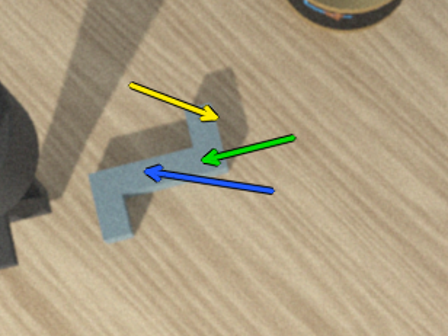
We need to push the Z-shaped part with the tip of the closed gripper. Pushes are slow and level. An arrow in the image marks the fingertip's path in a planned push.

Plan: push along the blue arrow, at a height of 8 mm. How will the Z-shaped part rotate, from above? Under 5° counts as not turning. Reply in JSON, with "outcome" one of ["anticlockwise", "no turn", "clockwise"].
{"outcome": "anticlockwise"}
